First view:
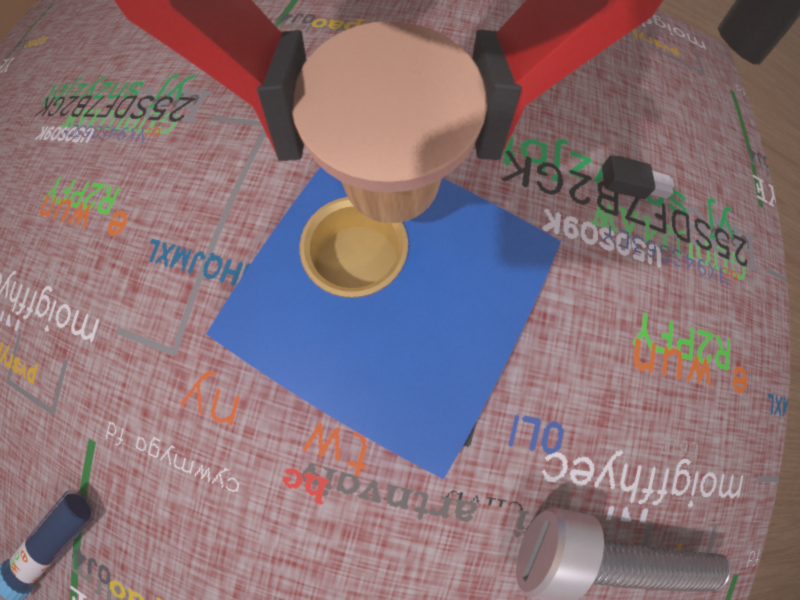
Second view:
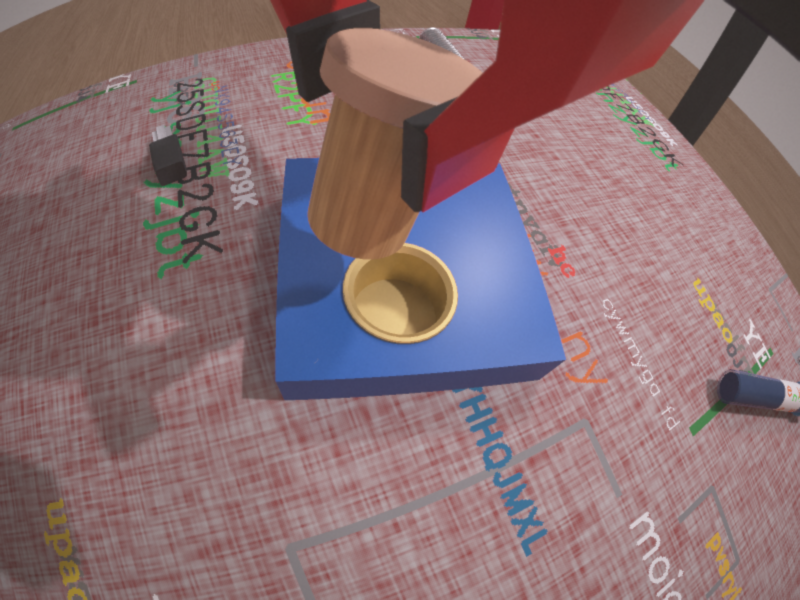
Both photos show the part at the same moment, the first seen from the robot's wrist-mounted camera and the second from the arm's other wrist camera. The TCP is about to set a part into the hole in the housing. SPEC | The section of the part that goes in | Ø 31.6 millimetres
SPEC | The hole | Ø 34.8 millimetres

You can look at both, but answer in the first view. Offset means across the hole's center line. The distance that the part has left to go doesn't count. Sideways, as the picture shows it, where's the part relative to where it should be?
Too far right

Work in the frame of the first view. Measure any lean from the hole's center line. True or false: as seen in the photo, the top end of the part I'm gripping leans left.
True

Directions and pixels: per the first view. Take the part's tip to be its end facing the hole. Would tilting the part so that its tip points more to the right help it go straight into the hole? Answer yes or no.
no

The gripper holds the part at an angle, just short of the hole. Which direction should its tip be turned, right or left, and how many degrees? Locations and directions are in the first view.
Left, 2 degrees

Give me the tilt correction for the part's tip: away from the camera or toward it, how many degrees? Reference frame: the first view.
Toward the camera, 12°

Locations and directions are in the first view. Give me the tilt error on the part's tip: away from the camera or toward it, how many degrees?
Away from the camera, 12°

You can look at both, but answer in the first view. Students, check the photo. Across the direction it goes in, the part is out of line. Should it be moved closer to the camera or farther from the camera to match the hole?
Closer
